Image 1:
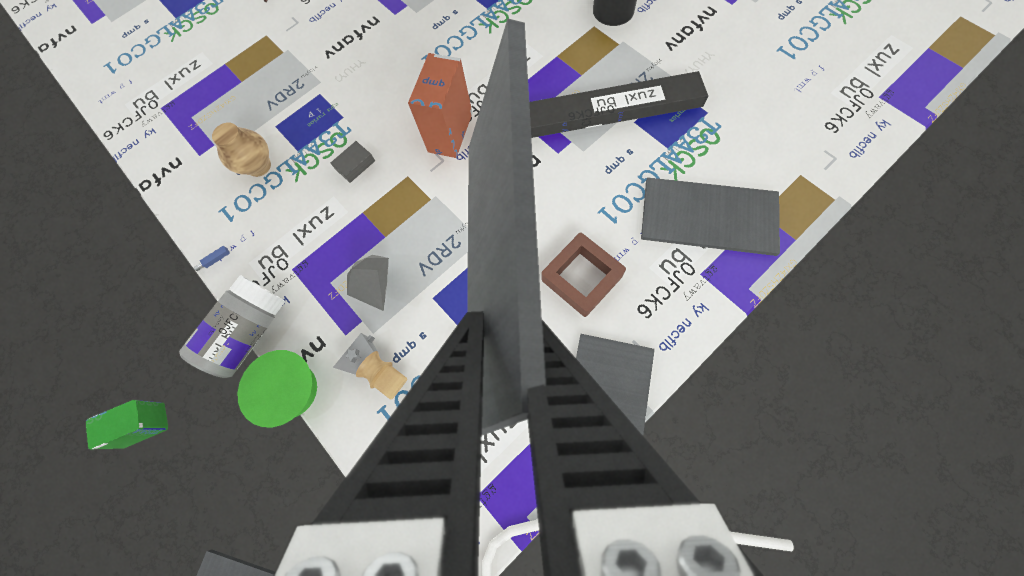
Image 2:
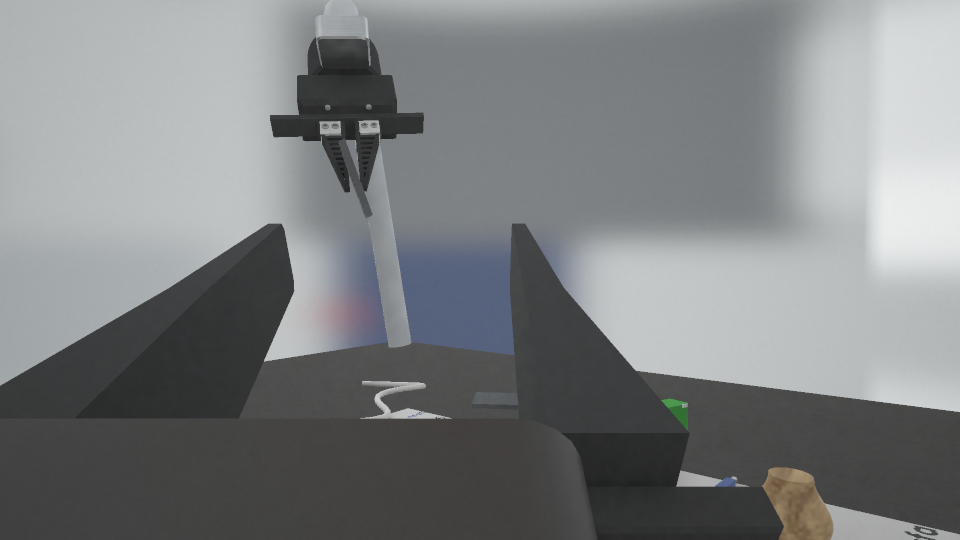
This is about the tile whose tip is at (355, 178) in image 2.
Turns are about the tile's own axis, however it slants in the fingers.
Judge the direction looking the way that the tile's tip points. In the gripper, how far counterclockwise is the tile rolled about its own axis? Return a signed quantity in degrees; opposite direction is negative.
-16

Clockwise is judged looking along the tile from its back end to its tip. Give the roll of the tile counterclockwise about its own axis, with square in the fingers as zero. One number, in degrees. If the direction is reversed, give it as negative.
-16
